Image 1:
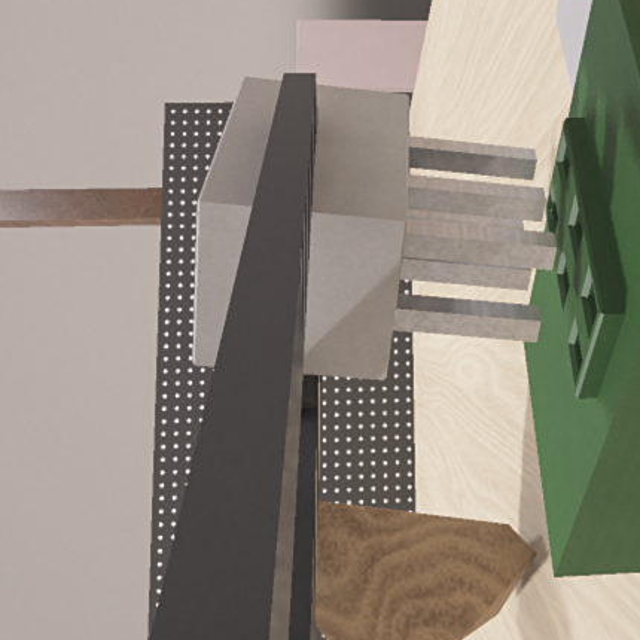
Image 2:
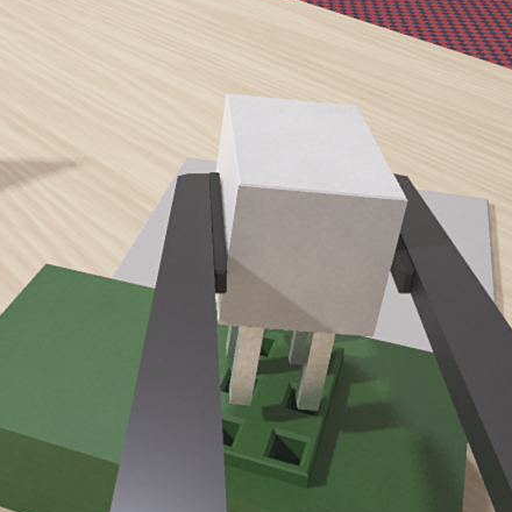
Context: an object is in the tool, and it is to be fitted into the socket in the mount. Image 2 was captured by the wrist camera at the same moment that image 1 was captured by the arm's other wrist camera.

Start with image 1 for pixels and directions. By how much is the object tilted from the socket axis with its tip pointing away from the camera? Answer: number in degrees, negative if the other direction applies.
1

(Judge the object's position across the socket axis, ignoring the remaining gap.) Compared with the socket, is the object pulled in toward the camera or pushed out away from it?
Pushed out

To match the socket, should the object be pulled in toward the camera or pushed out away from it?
Pulled in

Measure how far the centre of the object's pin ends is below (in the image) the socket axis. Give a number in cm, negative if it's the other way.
-0.2

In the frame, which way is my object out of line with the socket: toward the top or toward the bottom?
top

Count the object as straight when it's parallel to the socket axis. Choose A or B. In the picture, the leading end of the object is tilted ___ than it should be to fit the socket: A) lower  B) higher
A

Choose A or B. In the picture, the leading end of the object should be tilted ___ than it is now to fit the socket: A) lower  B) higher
B

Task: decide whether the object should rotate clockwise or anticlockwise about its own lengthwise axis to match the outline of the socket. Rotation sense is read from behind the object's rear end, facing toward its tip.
Clockwise

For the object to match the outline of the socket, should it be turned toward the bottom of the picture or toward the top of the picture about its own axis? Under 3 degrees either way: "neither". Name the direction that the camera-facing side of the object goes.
Down
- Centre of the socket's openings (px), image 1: (568, 255)
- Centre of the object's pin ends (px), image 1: (535, 239)
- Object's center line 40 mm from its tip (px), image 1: (258, 213)
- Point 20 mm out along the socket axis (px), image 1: (428, 257)
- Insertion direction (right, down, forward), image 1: [0.99, -0.01, 0.11]
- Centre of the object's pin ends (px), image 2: (266, 355)
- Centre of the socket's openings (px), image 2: (271, 390)
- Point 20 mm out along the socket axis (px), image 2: (277, 306)
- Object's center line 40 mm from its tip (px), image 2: (300, 168)
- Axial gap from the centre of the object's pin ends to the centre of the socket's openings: 0.4 cm
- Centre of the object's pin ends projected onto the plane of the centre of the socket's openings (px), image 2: (265, 371)
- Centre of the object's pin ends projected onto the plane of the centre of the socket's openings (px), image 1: (562, 239)

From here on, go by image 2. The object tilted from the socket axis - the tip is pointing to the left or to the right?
Left

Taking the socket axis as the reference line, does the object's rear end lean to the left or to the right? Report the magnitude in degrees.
Right, 5 degrees
